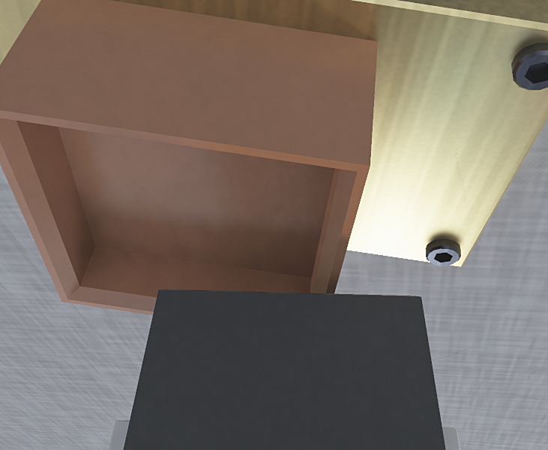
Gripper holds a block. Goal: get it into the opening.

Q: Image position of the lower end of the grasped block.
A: (288, 360)
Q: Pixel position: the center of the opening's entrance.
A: (184, 247)
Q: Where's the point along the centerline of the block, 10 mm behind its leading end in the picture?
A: (286, 421)
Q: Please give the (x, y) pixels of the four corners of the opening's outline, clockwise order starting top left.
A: (9, 130), (339, 179), (305, 328), (76, 295)
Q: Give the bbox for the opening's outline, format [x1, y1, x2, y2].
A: [9, 130, 339, 328]
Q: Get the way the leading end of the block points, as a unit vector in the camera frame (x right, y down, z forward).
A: [0.01, -0.72, 0.70]
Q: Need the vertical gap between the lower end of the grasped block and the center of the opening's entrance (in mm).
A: 6.7
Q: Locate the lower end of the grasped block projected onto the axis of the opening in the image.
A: (173, 290)
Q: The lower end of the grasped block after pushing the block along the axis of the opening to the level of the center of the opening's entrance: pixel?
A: (293, 321)
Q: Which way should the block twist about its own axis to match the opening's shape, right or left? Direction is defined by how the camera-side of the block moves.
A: right
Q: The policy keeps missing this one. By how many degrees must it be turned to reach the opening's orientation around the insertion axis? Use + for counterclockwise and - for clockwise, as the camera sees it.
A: -4°
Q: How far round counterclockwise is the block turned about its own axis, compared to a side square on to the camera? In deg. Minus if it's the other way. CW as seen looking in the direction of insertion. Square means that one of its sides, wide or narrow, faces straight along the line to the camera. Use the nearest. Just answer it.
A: 0
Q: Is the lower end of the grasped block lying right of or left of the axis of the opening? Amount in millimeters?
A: 17.8 mm right
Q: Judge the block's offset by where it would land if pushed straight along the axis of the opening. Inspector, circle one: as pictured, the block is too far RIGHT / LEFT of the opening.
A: Right
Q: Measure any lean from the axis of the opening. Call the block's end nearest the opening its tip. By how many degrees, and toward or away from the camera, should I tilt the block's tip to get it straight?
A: 9 degrees, toward the camera.
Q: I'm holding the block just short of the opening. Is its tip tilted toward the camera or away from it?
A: Away from the camera.
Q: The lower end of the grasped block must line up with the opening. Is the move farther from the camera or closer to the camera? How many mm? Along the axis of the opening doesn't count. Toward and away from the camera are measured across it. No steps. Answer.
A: 15.2 mm closer
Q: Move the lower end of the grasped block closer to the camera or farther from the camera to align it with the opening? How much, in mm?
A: 15.2 mm closer
